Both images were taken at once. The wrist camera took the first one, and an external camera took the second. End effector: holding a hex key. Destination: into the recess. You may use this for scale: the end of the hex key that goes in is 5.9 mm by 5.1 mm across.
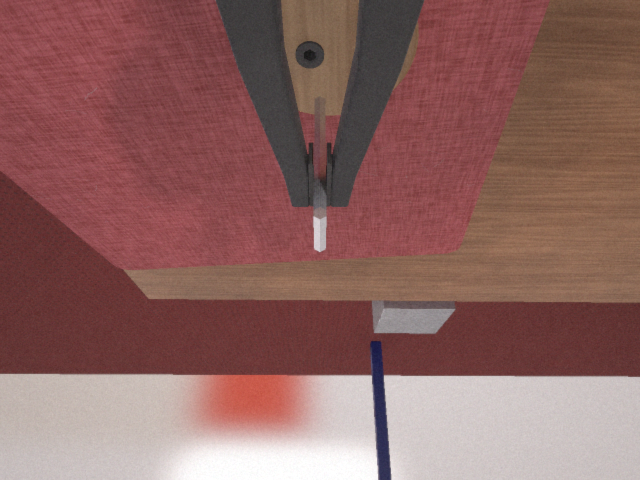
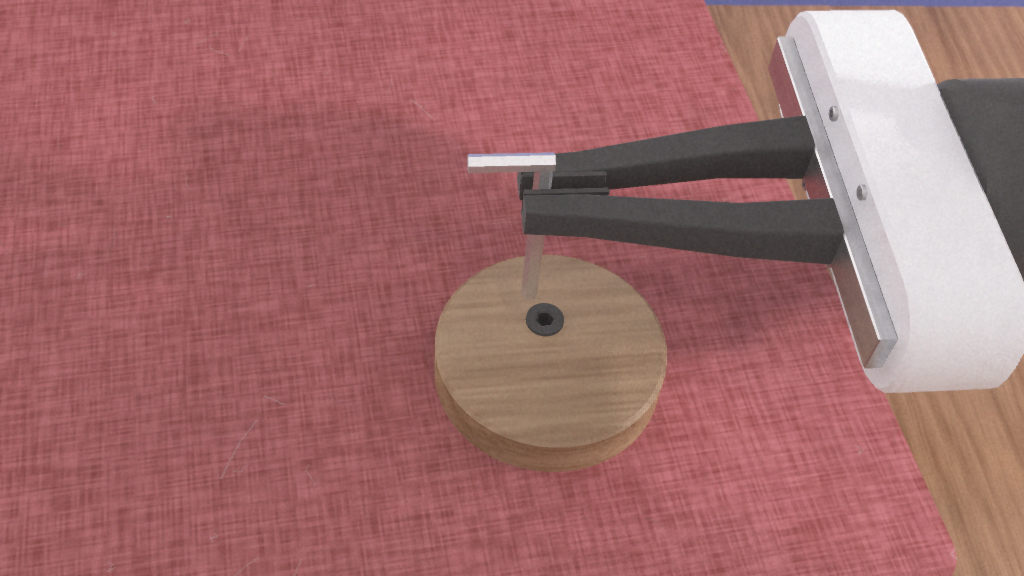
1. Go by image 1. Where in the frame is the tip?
(320, 100)
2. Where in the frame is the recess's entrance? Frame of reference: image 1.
(309, 56)
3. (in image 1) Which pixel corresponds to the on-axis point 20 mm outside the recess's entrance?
(309, 83)
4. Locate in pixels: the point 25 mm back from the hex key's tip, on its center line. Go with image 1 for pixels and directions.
(320, 138)
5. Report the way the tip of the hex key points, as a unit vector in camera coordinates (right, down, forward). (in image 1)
[0.00, -0.86, 0.51]
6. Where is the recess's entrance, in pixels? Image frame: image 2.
(545, 318)
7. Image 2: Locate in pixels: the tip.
(529, 294)
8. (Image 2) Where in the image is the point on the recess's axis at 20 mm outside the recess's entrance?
(549, 285)
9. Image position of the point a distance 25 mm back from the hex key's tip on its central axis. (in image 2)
(534, 249)
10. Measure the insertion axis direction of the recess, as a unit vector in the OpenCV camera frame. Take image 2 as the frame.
[-0.06, 0.60, 0.80]
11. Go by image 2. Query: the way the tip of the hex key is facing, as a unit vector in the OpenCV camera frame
[-0.06, 0.60, 0.80]
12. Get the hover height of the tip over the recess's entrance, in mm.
22.1
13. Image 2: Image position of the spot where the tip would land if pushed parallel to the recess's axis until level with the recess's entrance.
(524, 330)
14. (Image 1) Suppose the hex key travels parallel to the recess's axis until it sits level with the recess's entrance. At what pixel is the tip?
(320, 70)
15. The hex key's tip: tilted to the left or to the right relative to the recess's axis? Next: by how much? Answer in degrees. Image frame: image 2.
0.0°
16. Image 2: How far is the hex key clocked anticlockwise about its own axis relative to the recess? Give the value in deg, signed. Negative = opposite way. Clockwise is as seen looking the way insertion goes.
-2.2
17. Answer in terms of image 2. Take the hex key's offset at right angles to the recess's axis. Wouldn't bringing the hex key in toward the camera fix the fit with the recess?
No
